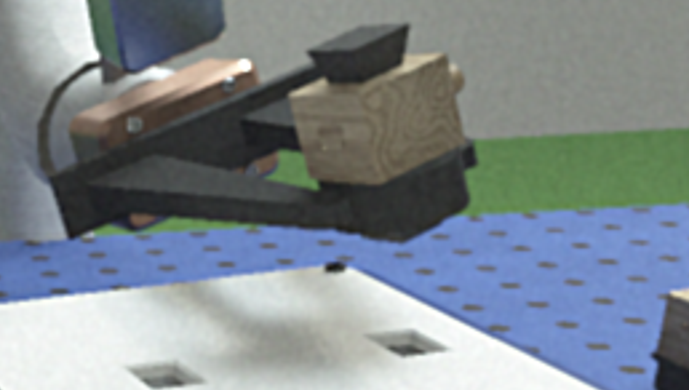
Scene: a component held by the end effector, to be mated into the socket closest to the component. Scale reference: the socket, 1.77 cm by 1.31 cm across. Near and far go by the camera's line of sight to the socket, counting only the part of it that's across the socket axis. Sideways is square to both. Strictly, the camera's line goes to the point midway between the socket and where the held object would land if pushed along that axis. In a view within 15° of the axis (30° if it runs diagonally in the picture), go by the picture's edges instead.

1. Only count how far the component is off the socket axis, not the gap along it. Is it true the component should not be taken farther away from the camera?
Yes

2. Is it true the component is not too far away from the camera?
No

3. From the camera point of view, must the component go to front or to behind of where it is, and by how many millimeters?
To front, 16.1 mm

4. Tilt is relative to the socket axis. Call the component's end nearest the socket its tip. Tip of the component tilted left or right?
Right

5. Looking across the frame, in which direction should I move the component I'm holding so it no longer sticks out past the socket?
To the right.

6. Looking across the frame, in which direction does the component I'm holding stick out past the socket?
To the left.
